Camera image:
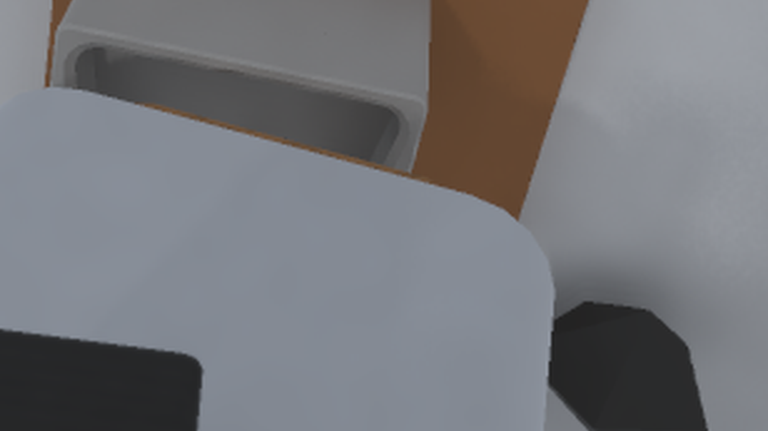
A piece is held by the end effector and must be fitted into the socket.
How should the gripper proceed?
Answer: Tilt the piece's back end 7.5° right and 5.2° away from the camera, pivoting on its tip. Shift the piece 0.58 cm left. Then push it straight in.
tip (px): (273, 206)
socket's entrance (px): (228, 151)
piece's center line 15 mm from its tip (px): (239, 275)
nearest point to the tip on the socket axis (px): (217, 191)
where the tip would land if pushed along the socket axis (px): (281, 164)
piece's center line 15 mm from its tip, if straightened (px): (257, 292)
